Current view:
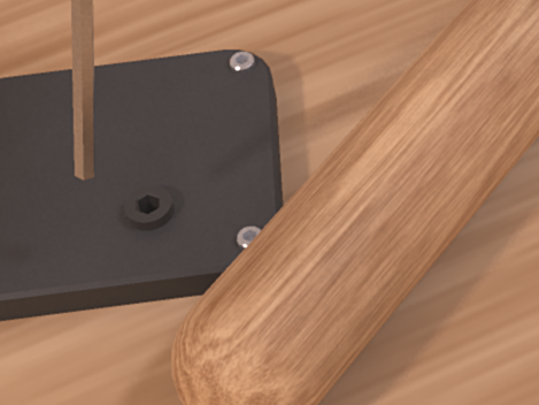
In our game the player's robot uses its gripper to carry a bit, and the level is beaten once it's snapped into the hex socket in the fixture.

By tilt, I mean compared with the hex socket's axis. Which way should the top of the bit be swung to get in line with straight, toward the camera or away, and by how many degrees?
Toward the camera, 2°

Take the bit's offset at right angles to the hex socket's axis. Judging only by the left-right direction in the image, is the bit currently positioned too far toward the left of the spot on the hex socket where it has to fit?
Yes

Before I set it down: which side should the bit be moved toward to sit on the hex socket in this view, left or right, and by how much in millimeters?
Right, 8.8 millimeters

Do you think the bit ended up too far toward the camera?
Yes

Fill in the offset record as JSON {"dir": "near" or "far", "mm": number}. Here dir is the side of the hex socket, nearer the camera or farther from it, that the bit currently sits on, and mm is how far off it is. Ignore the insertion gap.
{"dir": "near", "mm": 6.3}

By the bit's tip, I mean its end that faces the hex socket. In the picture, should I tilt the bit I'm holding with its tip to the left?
No

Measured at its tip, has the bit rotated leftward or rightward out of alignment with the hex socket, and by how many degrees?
Leftward, 12°
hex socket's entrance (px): [147, 203]
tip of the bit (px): [85, 173]
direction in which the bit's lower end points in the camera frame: [-0.11, 0.76, 0.65]
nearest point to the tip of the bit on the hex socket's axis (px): [127, 132]
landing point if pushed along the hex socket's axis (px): [107, 244]
